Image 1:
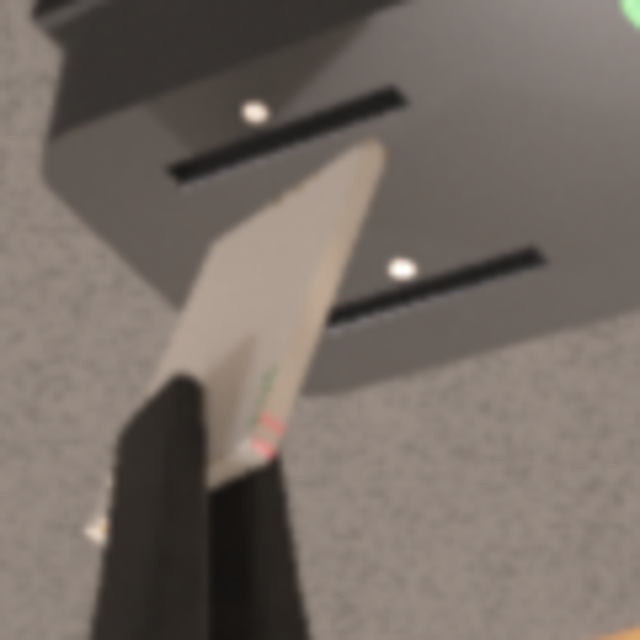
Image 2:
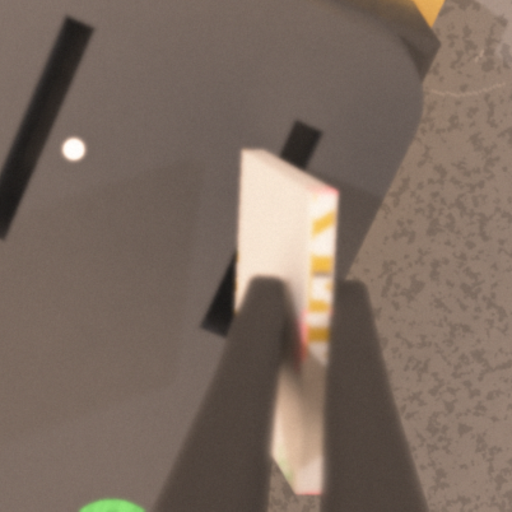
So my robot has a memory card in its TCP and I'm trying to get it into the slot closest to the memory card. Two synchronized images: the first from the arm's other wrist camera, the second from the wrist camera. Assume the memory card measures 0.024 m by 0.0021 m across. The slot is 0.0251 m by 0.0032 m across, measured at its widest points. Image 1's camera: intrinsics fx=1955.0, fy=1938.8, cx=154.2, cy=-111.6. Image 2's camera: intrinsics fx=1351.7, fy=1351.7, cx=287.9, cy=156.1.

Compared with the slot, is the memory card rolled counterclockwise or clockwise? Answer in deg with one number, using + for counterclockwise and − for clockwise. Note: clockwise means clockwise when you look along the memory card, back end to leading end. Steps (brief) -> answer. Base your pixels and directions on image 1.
Across its leading end, its midline runs from (288, 191) to (306, 205)
Matched to the slot, that would run from (291, 190) to (303, 206)
So it's rolled about 21° counterclockwise
So: 21
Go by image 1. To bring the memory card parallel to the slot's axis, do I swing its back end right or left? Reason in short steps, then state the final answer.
Leading end at (297, 198)
20 mm back along its center line: (224, 375)
If it were straight, that would be at (283, 391)
The difference has a component of 60.5 px left
At about 12.36 px/mm, that's 60.5 / 12.36 = 4.9 mm
Its back end leans asin(4.9 / 20) = 14° that way, so its leading end points right
So: right
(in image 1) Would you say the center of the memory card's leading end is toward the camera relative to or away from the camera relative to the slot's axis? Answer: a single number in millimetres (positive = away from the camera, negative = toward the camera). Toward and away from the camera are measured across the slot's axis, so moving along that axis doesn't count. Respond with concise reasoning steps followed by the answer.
Image 1: leading end at (297, 198), slot at (283, 139)
Image 2: leading end at (247, 268), slot at (260, 232)
Let g be the gap along the axis, d the offset away from image 1's camera, and s the offset to the right in image 1
s ≈ 1.7 mm
In image 1 it looks 5.1 mm out along the axis: 0.76 g + 0.65 d = 5.1
In image 2 it looks 3.8 mm out along the axis: 0.26 g - 0.72 d + 0.64 s = 3.8
Solving: g = 7.6 mm, d = -1.0 mm
So: -1.0
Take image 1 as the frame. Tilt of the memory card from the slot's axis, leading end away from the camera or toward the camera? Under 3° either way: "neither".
neither
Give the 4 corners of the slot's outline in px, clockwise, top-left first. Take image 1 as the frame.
(161, 169), (392, 86), (410, 106), (180, 188)
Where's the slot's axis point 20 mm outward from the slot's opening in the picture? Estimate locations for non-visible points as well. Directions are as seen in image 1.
(268, 319)
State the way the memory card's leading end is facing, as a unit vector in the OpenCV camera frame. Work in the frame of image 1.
[0.35, -0.61, 0.71]
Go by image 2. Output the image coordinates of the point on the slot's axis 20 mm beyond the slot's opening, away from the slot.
(249, 288)
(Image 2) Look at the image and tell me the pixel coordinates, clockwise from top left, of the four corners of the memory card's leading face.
(242, 149), (263, 150), (252, 384), (232, 384)
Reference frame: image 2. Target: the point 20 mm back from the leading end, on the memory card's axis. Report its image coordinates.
(286, 311)
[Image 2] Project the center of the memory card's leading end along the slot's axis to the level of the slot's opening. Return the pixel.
(251, 247)
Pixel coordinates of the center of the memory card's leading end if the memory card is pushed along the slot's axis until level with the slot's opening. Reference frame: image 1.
(301, 133)
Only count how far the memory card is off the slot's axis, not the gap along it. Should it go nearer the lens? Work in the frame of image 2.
Yes
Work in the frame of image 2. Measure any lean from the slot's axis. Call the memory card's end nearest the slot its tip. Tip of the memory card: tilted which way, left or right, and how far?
12° to the left
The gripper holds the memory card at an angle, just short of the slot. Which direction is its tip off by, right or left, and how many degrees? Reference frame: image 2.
Left, 12 degrees
